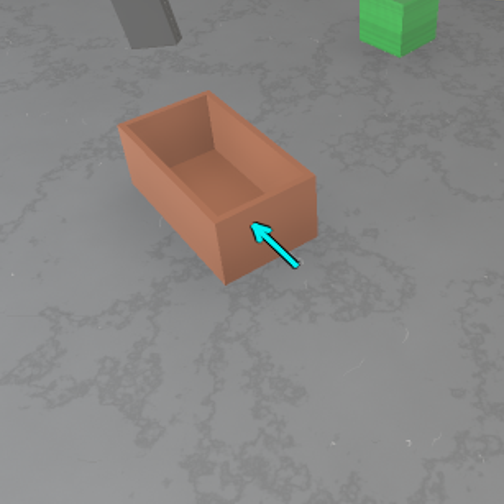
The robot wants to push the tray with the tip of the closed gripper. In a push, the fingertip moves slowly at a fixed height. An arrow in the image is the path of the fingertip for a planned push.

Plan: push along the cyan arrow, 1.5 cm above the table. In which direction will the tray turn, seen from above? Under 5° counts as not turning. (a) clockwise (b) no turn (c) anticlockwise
b
